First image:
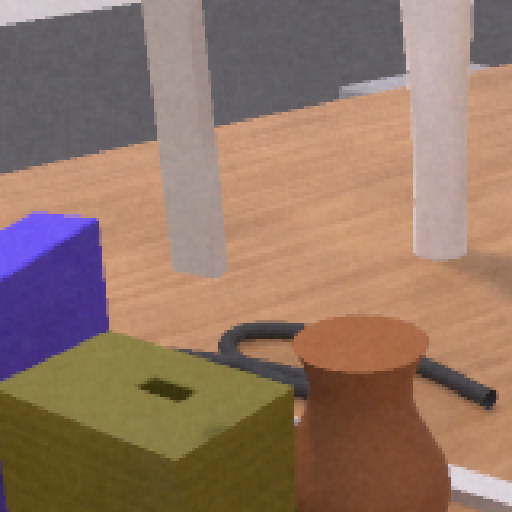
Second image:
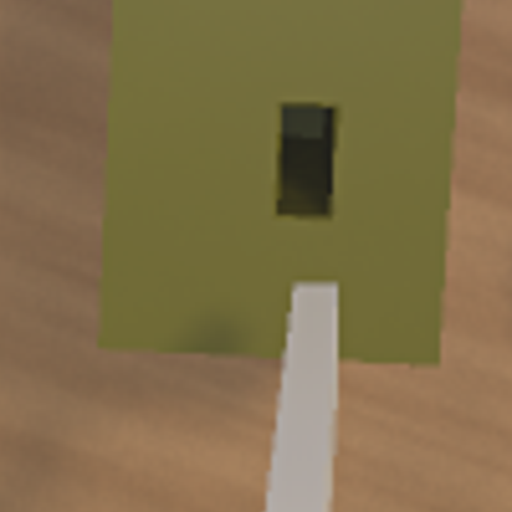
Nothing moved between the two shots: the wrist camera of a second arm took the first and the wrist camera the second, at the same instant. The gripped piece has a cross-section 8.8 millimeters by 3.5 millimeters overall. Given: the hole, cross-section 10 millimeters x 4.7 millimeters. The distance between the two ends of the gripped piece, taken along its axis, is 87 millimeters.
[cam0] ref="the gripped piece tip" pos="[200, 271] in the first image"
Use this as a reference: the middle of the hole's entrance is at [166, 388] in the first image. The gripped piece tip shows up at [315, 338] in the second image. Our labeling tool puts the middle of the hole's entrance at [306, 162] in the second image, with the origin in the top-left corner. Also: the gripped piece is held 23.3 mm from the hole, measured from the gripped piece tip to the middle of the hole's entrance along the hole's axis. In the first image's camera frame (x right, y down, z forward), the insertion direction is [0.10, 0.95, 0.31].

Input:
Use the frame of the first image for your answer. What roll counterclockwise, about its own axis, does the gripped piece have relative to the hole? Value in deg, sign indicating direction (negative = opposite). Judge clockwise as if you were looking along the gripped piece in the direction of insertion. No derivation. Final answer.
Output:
3
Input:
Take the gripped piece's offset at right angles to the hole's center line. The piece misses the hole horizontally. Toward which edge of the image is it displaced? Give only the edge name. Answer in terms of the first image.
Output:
right
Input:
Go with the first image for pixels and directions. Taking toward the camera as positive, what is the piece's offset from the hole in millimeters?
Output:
5.3 mm
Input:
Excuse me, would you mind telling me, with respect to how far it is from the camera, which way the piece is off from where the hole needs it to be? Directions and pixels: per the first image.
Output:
Too near the camera
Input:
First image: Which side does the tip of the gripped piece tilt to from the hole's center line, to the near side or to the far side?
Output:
Far side
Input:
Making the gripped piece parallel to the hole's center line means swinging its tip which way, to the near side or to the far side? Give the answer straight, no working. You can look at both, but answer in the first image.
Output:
Near side
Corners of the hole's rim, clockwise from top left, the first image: [135, 386], [154, 376], [197, 391], [178, 401]
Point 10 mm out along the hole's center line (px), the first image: [162, 336]
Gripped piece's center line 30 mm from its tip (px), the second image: [304, 467]
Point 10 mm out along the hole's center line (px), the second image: [308, 190]
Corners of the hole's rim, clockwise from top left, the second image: [282, 105], [336, 107], [330, 218], [276, 216]
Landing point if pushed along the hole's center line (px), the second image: [311, 258]
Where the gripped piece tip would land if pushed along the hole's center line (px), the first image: [208, 399]
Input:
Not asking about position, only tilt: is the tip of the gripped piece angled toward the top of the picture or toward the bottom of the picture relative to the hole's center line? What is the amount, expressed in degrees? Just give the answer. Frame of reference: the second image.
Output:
0 deg
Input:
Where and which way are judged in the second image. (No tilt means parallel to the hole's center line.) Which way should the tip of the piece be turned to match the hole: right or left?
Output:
Left
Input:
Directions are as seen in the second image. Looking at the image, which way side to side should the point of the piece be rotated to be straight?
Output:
Left
